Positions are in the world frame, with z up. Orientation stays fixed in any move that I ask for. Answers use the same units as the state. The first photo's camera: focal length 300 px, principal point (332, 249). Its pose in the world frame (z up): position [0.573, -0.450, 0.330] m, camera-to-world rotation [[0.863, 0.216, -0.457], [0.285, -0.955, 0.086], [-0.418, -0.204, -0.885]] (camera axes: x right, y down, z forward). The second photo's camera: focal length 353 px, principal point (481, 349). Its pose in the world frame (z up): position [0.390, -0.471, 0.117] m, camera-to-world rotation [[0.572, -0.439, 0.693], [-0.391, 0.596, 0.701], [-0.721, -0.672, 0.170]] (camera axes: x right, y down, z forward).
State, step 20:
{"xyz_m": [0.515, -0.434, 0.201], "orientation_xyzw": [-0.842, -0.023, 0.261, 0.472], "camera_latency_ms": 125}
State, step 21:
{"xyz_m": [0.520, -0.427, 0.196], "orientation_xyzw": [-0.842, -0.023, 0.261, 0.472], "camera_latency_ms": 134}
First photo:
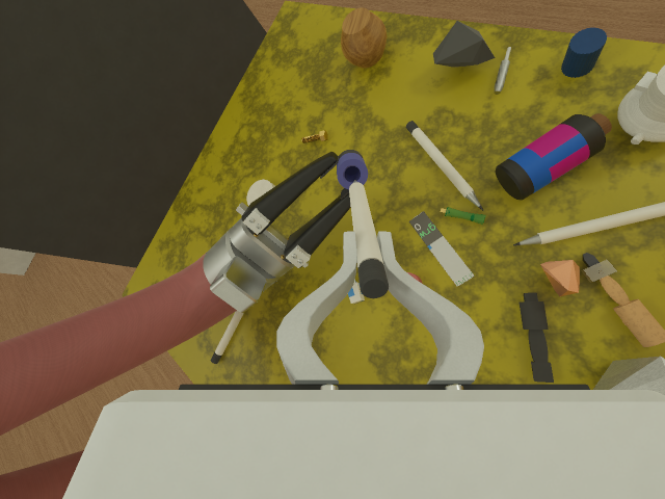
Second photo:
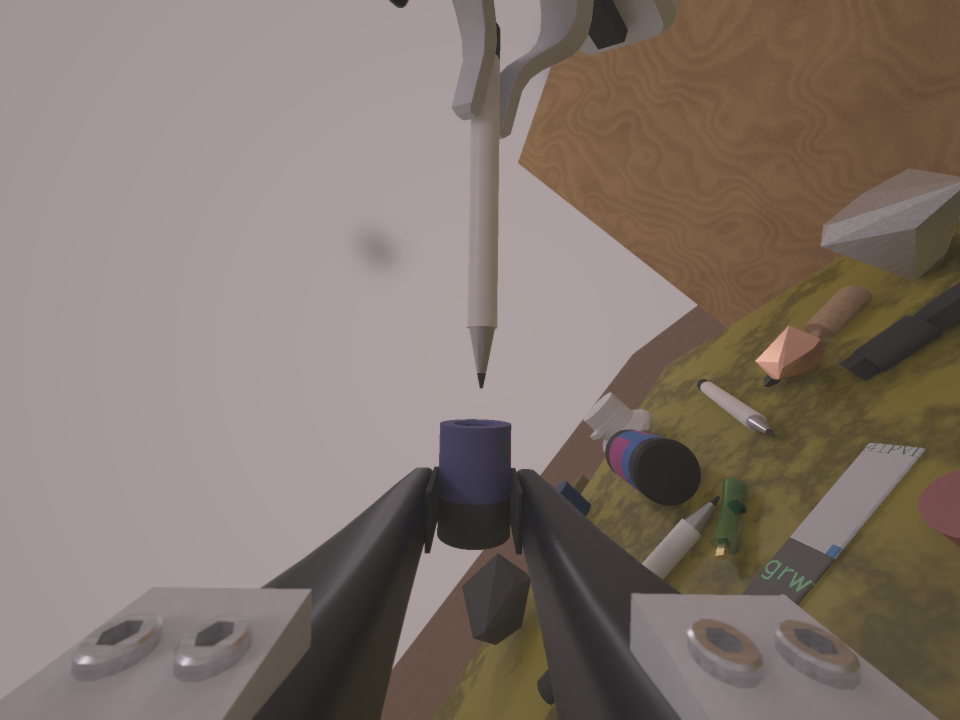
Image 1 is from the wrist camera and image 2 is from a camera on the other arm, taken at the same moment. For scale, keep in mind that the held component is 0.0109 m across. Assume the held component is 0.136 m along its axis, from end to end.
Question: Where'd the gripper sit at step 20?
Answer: [0.515, -0.434, 0.201]

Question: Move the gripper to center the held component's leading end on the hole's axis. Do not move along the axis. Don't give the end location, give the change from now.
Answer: [-0.001, 0.001, 0.001]
